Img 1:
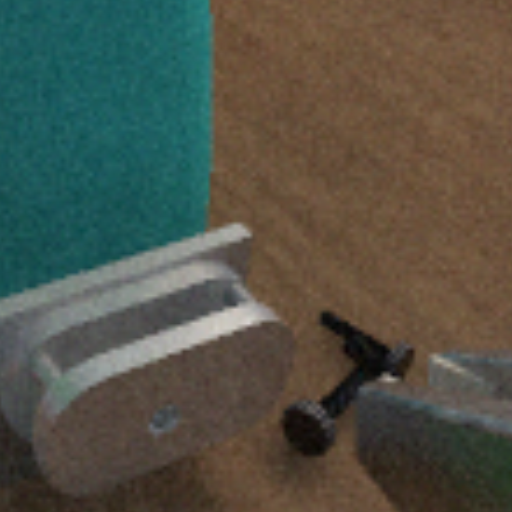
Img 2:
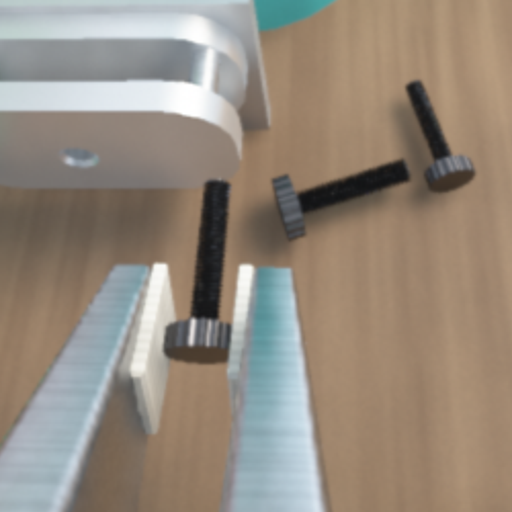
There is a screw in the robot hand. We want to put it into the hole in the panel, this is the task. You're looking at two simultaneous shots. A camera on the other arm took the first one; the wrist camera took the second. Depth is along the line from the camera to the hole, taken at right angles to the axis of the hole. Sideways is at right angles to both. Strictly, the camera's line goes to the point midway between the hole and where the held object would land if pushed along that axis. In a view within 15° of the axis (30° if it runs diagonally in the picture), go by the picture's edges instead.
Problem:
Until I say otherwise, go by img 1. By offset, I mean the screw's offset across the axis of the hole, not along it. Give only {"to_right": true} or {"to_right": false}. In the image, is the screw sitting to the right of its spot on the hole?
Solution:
{"to_right": true}
